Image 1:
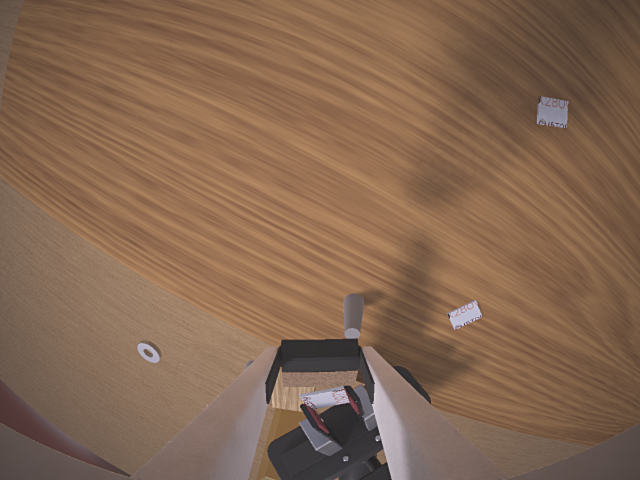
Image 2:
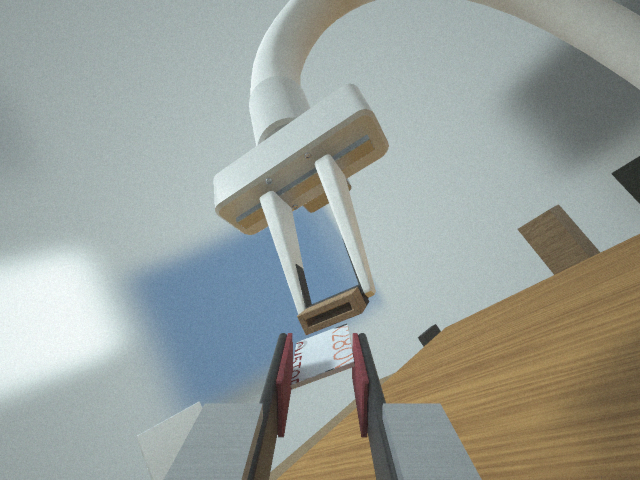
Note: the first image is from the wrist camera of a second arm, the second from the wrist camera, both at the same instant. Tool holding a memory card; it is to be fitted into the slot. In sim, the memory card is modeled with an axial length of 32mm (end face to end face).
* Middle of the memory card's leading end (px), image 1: (321, 391)
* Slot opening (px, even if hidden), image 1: (318, 377)
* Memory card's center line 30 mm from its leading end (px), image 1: (330, 403)
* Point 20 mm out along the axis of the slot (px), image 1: (317, 395)
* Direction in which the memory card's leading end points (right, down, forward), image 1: [-0.18, -0.66, -0.73]
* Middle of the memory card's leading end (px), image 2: (322, 334)
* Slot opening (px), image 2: (328, 315)
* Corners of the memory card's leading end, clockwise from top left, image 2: (296, 342), (347, 323), (348, 327), (298, 346)
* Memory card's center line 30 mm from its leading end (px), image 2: (322, 372)
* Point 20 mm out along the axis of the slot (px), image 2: (315, 328)
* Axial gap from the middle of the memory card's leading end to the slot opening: 22.1 mm
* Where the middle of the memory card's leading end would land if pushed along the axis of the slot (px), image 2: (335, 319)
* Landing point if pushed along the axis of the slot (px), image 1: (323, 370)
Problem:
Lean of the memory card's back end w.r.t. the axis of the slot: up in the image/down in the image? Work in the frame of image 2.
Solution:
Down
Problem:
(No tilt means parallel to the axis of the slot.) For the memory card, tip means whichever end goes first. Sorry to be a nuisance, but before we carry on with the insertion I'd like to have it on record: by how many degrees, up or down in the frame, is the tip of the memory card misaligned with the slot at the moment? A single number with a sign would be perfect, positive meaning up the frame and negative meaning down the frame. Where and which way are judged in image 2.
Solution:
+4°
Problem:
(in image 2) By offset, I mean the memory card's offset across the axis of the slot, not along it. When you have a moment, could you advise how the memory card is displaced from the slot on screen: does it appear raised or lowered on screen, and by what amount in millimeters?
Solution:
Lowered, 1.9 mm
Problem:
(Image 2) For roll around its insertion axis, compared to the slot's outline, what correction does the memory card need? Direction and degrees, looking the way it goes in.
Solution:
Counterclockwise 5°
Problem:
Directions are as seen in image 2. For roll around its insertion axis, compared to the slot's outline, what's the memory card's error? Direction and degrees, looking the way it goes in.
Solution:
Clockwise 5°
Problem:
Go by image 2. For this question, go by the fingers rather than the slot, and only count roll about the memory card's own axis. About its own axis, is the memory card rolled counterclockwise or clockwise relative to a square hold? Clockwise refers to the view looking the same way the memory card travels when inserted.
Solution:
Counterclockwise
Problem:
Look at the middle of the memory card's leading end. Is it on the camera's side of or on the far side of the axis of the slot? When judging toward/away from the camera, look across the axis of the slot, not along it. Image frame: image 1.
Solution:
Far side
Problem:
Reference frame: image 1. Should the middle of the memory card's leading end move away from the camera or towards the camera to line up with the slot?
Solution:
Towards
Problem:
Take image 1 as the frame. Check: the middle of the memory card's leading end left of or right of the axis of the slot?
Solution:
Right
